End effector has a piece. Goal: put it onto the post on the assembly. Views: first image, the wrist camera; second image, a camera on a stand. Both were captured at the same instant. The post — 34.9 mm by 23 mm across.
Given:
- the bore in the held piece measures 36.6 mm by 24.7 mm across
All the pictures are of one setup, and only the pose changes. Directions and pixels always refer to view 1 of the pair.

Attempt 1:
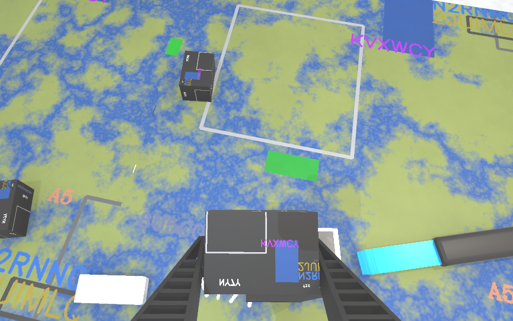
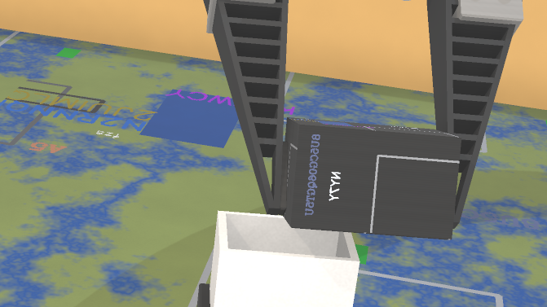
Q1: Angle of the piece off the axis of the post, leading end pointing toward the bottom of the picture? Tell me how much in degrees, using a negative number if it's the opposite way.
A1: -17
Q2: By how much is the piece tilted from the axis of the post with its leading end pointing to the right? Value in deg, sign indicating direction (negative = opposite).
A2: 0
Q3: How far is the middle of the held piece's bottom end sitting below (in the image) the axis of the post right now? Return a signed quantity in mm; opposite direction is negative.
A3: -3.7
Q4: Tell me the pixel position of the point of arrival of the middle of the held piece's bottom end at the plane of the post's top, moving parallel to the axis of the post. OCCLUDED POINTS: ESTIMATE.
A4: [257, 246]

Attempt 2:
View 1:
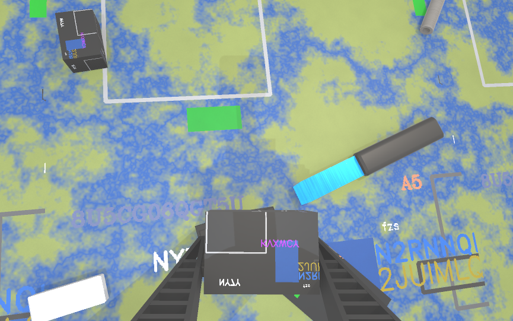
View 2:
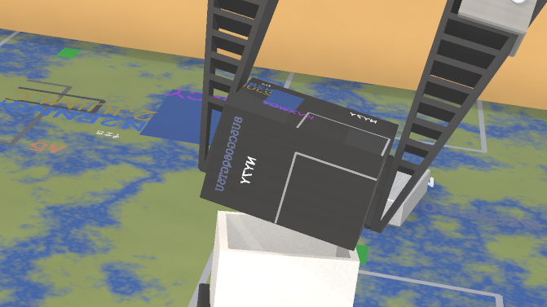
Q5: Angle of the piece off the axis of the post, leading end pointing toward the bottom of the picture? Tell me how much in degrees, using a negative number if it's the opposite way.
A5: -3
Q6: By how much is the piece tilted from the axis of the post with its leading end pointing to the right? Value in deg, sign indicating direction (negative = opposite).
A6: +8
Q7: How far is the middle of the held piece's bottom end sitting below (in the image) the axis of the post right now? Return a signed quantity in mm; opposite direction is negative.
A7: -3.3
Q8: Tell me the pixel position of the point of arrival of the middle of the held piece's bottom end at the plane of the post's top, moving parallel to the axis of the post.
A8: [253, 241]

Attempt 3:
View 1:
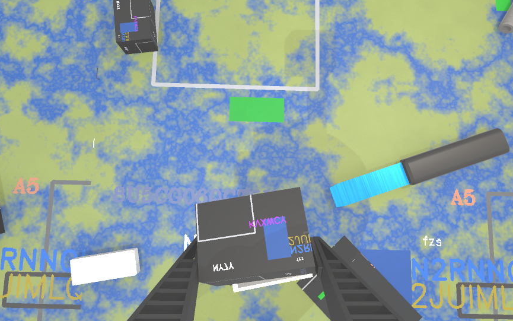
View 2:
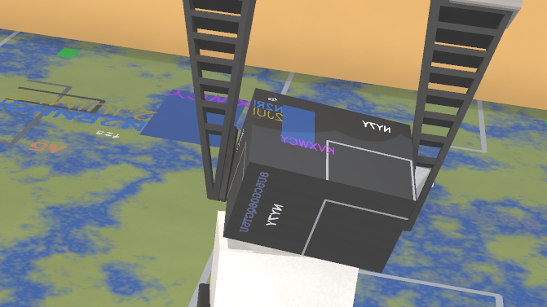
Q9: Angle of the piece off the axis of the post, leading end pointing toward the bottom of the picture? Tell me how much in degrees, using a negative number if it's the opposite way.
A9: +17
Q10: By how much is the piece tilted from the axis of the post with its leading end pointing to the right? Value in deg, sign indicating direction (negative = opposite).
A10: +11
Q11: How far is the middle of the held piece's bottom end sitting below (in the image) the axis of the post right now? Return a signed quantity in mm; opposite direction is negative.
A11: -6.8
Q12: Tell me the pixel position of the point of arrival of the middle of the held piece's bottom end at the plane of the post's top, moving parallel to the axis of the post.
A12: [259, 241]

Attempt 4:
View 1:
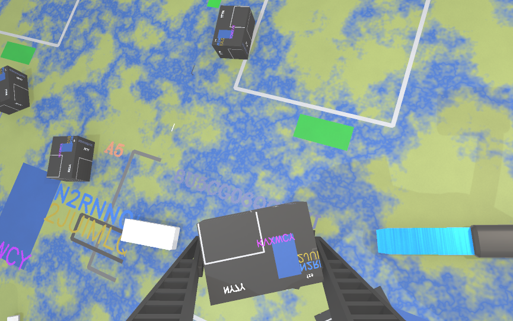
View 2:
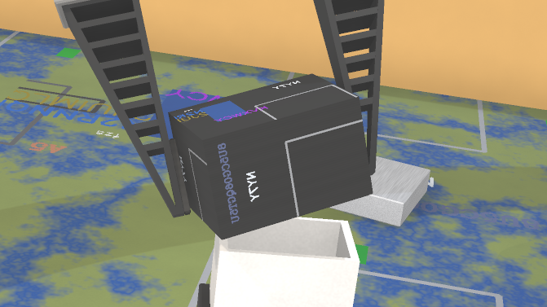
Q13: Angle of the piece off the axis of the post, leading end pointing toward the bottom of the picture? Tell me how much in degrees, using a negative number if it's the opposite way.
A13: -5
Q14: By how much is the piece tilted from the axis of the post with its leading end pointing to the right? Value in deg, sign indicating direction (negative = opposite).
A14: -15
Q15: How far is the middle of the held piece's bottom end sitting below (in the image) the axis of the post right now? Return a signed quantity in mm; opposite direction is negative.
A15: -5.9
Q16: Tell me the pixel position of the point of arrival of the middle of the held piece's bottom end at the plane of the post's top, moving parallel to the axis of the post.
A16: [262, 242]

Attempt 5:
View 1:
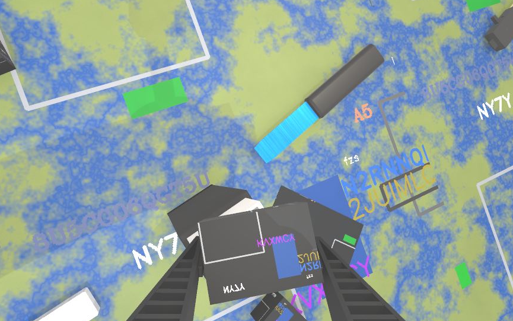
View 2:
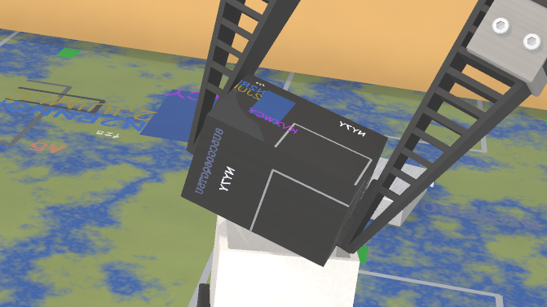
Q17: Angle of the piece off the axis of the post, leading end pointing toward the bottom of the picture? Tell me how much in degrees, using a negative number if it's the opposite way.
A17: +4
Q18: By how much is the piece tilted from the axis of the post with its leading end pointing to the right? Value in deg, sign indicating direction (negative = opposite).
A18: +14
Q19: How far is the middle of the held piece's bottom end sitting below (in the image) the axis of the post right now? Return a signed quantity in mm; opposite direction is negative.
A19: -2.3
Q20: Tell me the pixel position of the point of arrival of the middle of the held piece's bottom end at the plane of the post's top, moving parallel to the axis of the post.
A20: [251, 240]

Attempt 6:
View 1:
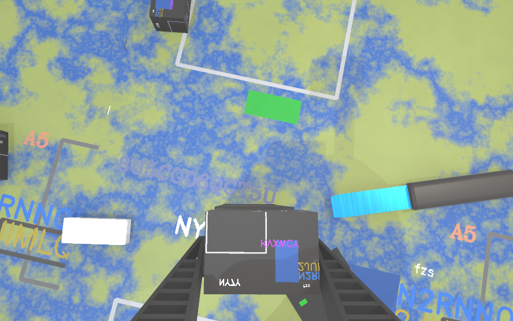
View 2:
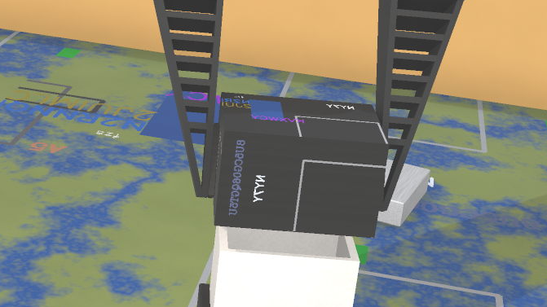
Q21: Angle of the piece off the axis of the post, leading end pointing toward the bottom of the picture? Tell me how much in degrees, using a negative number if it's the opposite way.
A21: 0
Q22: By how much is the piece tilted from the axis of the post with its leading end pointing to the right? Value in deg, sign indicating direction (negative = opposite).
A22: 0
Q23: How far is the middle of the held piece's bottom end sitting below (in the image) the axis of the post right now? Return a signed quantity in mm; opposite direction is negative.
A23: 0.0
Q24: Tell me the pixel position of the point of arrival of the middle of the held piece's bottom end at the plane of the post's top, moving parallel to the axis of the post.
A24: [256, 241]
